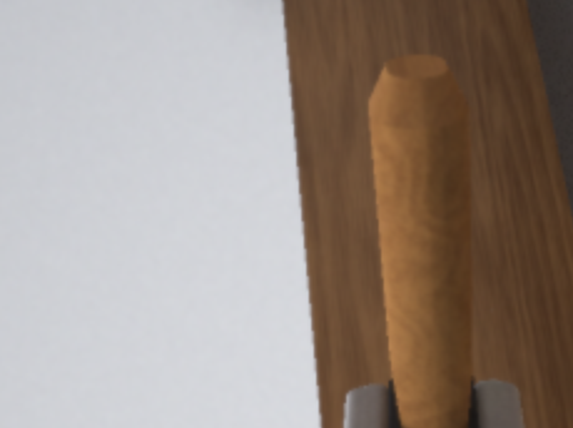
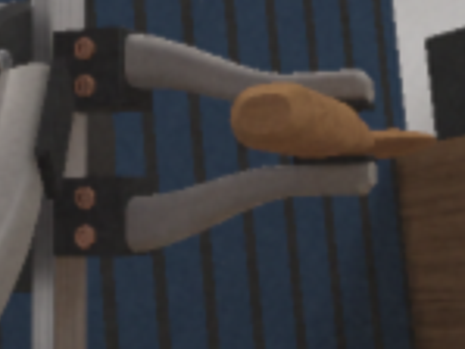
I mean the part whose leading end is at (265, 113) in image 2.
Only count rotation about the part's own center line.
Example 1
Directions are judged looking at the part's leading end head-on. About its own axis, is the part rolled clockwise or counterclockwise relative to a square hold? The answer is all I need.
Counterclockwise

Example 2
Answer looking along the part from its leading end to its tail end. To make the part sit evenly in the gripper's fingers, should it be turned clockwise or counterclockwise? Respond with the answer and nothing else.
Clockwise
